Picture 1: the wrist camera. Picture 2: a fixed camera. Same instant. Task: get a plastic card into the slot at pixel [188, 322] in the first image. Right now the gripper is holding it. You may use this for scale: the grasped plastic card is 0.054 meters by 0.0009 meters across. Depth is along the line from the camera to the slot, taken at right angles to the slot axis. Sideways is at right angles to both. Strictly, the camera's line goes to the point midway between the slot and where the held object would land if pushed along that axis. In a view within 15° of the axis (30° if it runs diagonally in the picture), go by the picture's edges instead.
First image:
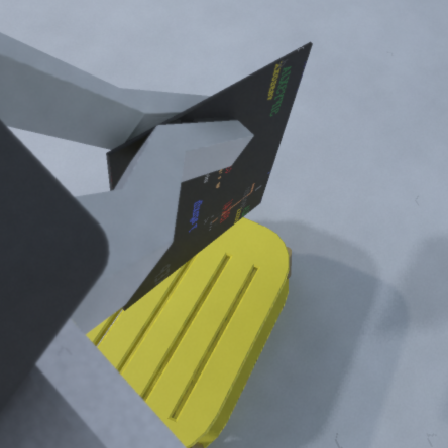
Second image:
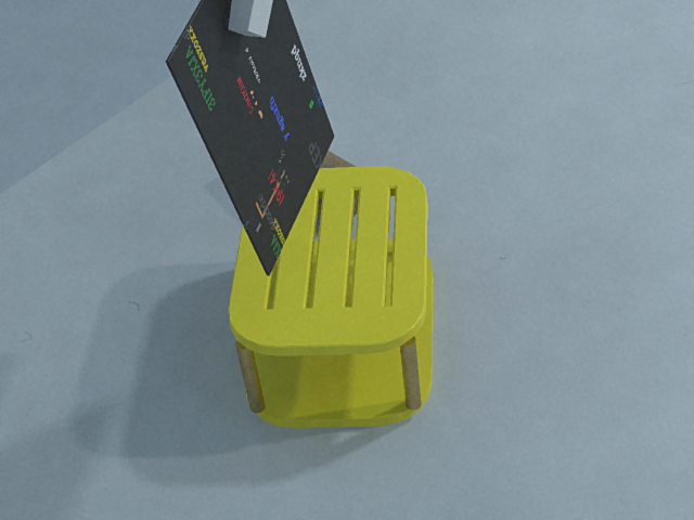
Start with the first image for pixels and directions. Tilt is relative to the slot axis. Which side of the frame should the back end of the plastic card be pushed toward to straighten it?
Left
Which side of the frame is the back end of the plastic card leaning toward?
Right
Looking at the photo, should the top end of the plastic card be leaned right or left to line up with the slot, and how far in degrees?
Left, 11°
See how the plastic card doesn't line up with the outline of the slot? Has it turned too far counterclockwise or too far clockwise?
clockwise
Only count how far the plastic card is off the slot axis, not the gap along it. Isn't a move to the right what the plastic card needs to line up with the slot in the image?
No
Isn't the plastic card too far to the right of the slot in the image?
Yes
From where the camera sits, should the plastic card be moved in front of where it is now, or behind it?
in front
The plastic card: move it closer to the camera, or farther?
Closer
